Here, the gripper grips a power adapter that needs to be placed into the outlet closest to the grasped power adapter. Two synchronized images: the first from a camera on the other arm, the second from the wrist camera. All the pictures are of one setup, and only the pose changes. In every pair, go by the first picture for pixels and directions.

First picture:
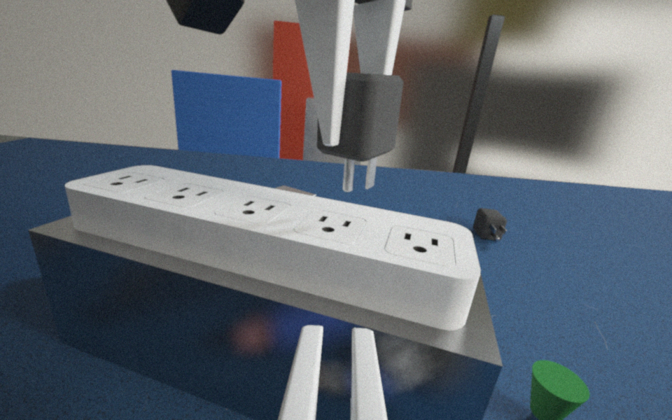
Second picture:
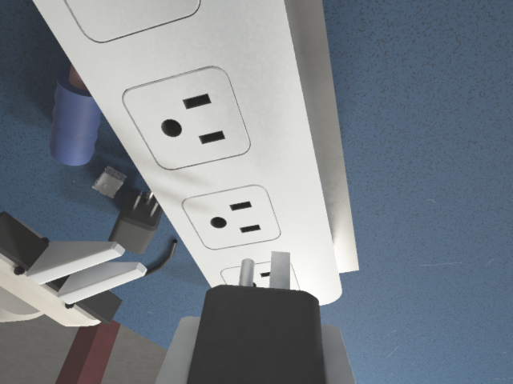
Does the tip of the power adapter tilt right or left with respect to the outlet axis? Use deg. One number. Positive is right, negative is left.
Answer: 2.0
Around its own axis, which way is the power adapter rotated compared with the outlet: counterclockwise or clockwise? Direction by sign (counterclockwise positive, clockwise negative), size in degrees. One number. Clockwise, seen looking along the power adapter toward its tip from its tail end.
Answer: -16.7
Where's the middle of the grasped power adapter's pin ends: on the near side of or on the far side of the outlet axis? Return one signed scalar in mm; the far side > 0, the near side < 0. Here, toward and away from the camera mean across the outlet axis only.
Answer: 9.3
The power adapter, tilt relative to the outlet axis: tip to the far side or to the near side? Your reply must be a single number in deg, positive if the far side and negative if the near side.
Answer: 2.6
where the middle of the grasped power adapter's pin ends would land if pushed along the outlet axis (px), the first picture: (349, 219)
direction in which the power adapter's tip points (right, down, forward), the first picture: [-0.05, 0.91, 0.40]
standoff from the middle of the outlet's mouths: 17.9 mm

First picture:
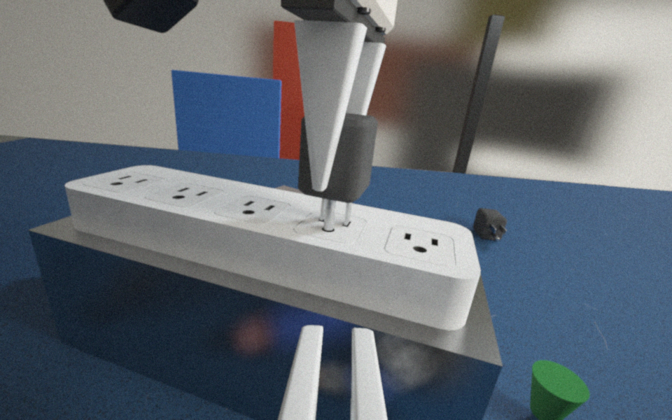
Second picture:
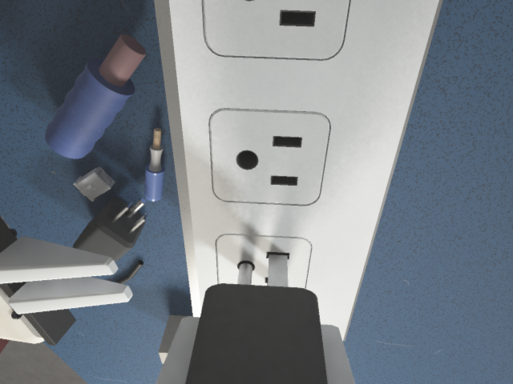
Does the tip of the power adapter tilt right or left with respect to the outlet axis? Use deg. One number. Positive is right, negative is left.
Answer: 0.0
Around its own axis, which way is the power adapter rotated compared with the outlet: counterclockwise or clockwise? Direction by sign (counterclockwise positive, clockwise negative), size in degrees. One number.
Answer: 0.0
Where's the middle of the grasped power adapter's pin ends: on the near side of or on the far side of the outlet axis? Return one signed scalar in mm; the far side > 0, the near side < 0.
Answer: 0.0
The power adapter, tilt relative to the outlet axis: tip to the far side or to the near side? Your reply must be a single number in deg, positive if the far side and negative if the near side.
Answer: 0.0
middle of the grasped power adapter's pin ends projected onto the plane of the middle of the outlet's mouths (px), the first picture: (331, 224)
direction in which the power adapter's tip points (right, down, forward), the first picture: [-0.09, 0.93, 0.36]
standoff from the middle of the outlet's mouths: 0.2 mm

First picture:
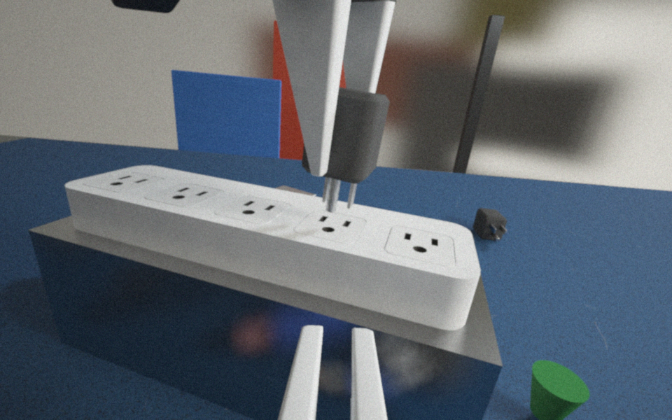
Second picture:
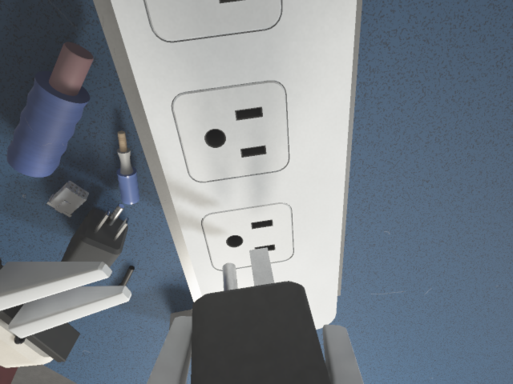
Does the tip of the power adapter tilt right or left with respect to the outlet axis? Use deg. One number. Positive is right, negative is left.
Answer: -3.5
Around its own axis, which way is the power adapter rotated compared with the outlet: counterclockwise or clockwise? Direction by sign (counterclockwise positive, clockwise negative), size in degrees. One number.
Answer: -0.4
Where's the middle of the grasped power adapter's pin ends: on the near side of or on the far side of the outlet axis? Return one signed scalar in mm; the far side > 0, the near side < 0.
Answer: -3.1
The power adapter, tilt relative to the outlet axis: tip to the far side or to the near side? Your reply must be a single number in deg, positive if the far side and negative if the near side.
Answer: 0.9
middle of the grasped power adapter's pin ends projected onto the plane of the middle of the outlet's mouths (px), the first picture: (332, 227)
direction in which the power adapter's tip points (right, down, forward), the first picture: [-0.15, 0.91, 0.38]
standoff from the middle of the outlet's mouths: 10.8 mm

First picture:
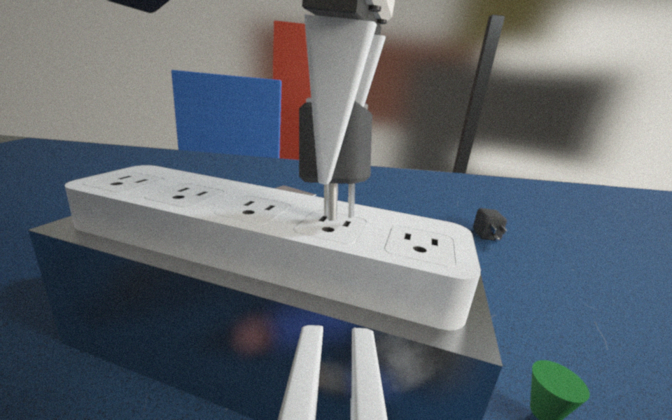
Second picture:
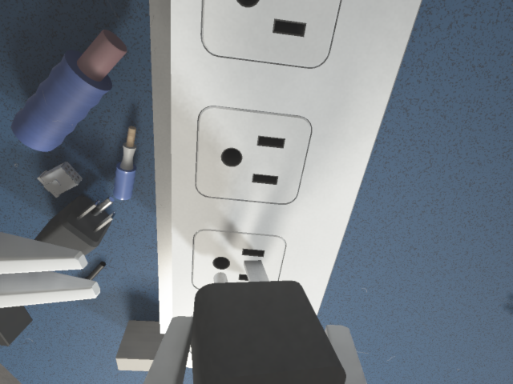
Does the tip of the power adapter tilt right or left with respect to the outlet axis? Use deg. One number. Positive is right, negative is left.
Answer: 4.7
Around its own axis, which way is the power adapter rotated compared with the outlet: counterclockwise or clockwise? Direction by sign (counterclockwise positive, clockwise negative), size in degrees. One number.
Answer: -1.5
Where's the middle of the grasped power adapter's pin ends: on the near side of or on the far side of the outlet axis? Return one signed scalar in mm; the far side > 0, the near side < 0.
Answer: -0.6
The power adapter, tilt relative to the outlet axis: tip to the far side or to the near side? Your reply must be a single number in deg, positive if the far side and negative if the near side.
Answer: -12.7
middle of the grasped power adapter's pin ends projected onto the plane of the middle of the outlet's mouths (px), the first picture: (335, 225)
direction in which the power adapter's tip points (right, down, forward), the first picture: [-0.01, 0.99, 0.15]
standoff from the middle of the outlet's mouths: 4.2 mm

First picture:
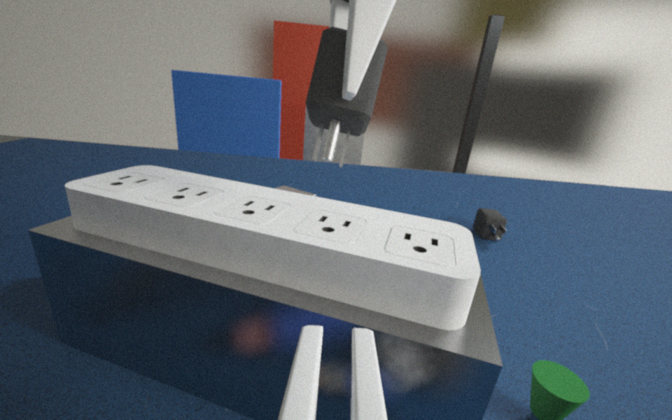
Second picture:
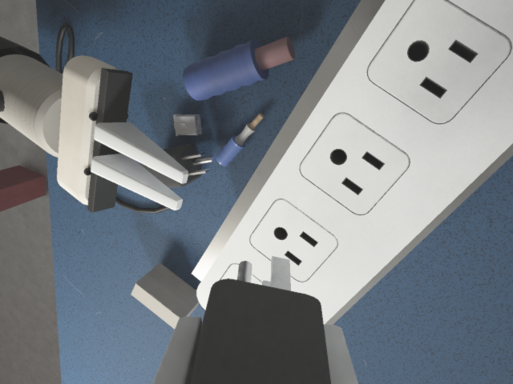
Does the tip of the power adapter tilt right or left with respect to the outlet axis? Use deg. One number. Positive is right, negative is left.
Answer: -8.3
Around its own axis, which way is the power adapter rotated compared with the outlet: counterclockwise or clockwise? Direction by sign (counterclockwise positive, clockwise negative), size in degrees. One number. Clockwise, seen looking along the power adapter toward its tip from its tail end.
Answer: 14.2
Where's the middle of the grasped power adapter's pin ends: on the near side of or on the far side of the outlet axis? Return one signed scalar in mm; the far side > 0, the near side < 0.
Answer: -2.8
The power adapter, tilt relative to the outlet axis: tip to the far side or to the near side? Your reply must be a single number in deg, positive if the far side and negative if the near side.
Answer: -21.9
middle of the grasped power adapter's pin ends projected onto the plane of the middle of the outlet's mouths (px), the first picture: (321, 226)
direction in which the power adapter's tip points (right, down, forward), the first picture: [-0.23, 0.97, -0.01]
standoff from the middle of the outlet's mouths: 32.0 mm

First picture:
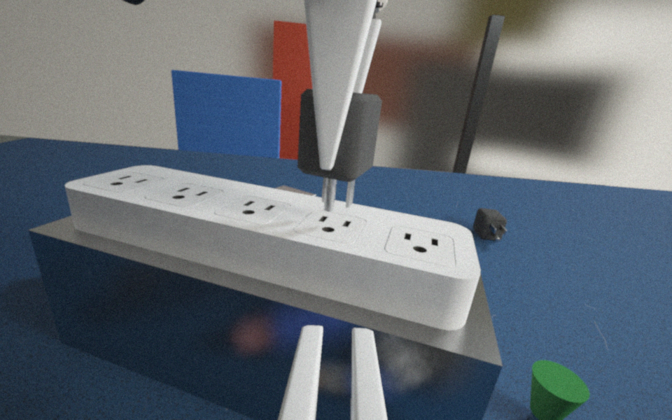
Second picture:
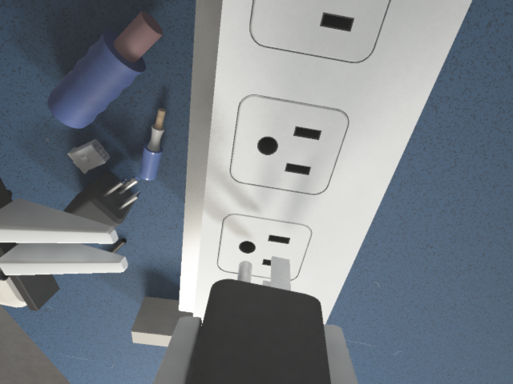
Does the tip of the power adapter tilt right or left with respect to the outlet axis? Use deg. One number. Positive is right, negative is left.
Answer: 0.0
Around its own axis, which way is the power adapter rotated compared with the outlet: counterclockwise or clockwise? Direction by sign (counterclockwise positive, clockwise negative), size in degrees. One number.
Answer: -4.1
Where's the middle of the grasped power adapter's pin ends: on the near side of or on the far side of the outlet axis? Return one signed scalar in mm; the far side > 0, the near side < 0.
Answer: 0.1
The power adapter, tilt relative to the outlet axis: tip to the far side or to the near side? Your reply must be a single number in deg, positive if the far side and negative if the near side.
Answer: 0.0
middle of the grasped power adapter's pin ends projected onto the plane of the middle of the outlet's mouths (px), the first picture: (331, 224)
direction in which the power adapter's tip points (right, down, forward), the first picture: [-0.09, 0.93, 0.36]
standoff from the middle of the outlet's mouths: 9.7 mm
